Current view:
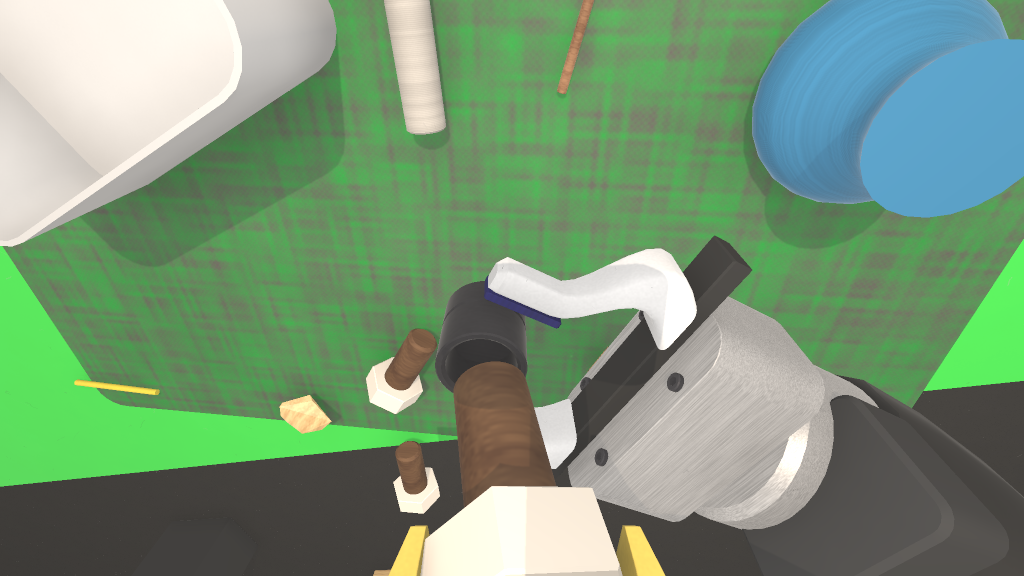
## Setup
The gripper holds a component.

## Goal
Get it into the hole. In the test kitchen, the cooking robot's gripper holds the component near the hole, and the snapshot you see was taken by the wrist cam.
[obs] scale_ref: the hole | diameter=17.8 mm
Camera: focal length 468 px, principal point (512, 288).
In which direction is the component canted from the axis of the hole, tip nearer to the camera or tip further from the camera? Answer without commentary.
further
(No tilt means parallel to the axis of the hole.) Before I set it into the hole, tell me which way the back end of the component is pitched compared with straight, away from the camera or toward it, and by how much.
Toward the camera by 2°
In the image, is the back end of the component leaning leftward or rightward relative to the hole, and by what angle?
Rightward, 10°
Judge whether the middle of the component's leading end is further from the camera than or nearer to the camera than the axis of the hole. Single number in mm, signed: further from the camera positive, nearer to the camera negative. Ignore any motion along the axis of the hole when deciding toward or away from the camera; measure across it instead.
0.9
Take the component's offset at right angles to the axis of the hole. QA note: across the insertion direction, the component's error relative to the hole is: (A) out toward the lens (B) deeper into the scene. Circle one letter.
B
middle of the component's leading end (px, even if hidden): (489, 385)
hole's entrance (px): (481, 369)
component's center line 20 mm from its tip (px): (502, 453)
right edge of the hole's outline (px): (517, 371)
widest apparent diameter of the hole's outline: 73 px
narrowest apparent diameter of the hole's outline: 54 px
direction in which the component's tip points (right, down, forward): [-0.17, -0.53, 0.83]
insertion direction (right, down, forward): [0.00, -0.55, 0.84]
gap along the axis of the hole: 4.2 mm
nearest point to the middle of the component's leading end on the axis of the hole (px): (480, 381)
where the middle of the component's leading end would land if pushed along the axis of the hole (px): (490, 372)
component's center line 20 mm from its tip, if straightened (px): (485, 456)
